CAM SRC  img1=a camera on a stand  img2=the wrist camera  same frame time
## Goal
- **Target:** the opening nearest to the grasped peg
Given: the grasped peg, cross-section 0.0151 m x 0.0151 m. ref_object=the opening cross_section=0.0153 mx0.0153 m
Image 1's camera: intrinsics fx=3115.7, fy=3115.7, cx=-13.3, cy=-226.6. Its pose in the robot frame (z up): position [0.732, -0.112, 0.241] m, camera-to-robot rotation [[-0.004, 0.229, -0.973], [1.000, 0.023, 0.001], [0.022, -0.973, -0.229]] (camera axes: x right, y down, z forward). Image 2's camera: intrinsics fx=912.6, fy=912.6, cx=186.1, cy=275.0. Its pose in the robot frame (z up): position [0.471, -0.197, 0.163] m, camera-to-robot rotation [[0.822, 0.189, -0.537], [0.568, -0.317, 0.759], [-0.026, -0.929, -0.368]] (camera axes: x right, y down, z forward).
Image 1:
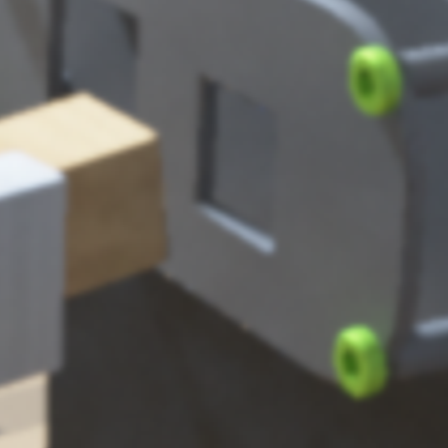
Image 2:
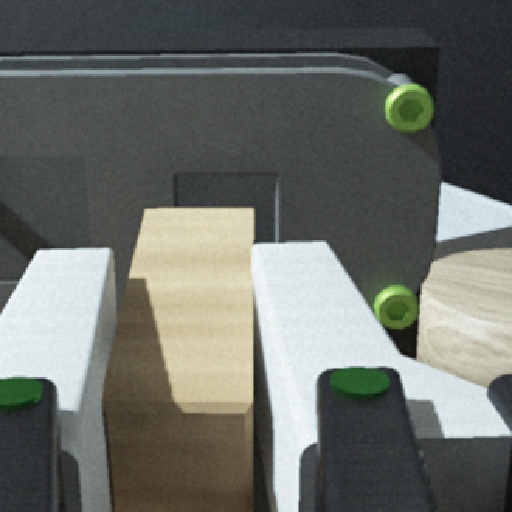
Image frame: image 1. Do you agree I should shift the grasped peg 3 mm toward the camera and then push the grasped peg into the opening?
No. Swing the grasped peg's tail end 8° up in the image, pivoting on its tip. Then make that move, and push it straight in.
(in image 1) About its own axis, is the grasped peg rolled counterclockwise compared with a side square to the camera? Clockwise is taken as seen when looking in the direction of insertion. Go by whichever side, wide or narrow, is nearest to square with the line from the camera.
No
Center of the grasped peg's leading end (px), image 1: (130, 175)
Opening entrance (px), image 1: (235, 161)
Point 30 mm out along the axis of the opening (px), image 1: (2, 202)
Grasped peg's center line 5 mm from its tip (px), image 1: (93, 188)
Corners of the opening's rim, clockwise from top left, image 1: (201, 77), (275, 118), (269, 248), (196, 203)
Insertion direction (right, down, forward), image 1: [0.88, -0.09, 0.47]
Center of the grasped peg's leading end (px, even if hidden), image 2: (201, 253)
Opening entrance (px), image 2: (225, 223)
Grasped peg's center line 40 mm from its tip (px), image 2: (181, 429)
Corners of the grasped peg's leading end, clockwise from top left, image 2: (151, 211), (247, 211), (248, 294), (157, 294)
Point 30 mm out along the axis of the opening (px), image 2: (210, 298)
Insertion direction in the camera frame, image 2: [0.11, -0.37, 0.92]
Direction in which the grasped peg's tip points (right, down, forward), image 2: [0.07, -0.49, 0.87]
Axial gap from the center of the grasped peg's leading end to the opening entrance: 12 mm
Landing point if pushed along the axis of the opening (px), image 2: (208, 227)
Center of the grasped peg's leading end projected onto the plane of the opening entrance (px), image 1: (221, 159)
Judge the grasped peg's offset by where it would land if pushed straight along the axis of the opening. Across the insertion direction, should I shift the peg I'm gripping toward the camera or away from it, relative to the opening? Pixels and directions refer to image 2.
I should shift it toward the camera.
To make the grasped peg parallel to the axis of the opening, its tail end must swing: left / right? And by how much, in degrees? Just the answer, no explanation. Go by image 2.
Left, 4°
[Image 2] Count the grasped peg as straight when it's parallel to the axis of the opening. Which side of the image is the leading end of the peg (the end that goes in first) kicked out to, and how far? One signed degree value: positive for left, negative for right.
4°
